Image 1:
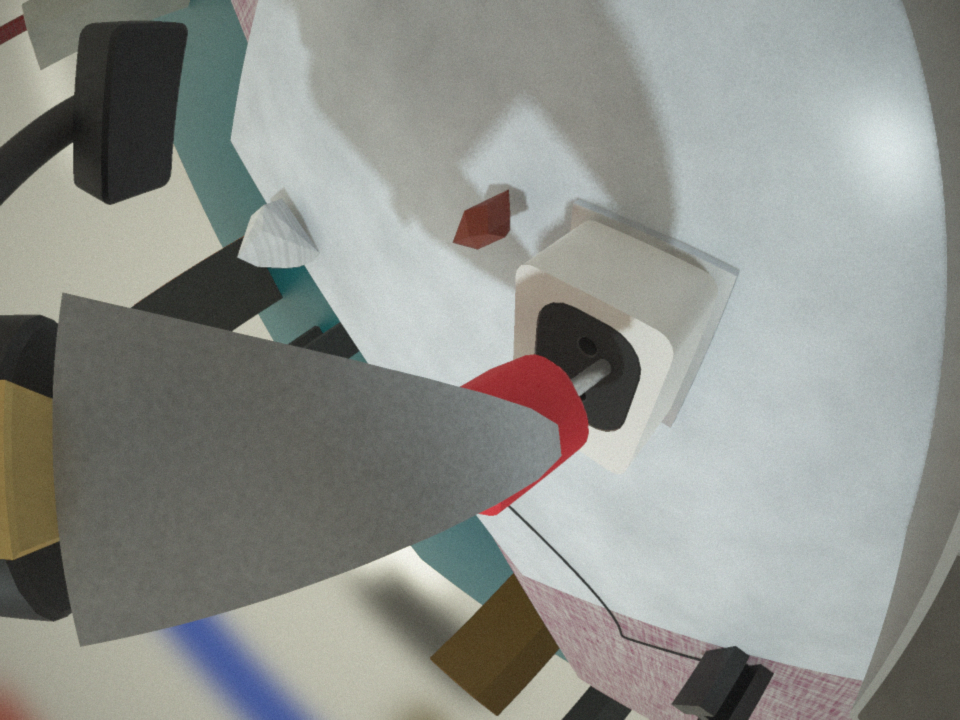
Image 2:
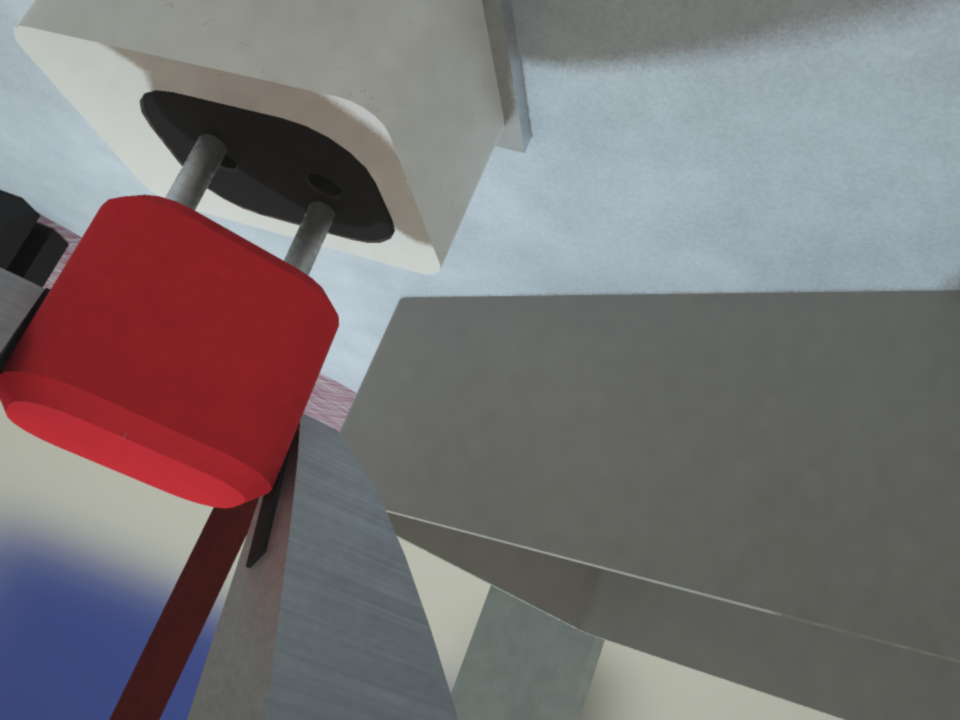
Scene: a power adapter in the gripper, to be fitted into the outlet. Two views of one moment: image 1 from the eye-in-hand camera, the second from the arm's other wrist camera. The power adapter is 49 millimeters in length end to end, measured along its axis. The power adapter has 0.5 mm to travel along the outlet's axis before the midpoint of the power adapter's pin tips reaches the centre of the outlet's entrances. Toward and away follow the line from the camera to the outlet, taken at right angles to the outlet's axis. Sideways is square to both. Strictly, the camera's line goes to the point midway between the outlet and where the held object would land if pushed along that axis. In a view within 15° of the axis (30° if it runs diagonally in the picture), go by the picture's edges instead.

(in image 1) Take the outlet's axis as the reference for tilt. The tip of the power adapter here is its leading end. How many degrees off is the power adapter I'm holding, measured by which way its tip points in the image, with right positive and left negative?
8°
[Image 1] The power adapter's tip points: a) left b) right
b
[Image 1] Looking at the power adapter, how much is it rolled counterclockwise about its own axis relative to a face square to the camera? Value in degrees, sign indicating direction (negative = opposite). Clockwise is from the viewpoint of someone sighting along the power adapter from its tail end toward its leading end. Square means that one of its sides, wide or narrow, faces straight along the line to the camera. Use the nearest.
-13
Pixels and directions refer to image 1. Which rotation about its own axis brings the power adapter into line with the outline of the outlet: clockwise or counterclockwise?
counterclockwise
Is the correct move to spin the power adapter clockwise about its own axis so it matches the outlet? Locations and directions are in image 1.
no
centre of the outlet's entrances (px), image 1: (581, 371)
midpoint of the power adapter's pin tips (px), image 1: (581, 372)
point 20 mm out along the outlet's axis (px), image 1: (536, 418)
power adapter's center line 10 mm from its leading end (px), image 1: (556, 389)
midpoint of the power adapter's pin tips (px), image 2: (270, 176)
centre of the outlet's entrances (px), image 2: (270, 172)
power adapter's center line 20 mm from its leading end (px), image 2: (218, 280)
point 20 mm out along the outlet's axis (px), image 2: (211, 281)
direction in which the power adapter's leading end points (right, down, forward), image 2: [0.27, -0.86, 0.44]
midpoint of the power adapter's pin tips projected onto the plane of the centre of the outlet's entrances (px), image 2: (271, 173)
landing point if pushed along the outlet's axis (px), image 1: (582, 371)
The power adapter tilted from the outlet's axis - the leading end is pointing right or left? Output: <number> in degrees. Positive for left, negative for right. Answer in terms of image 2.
1
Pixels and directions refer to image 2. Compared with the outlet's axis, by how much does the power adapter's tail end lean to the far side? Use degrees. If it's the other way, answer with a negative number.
-9
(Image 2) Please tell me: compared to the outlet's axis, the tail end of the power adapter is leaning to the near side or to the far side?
near side
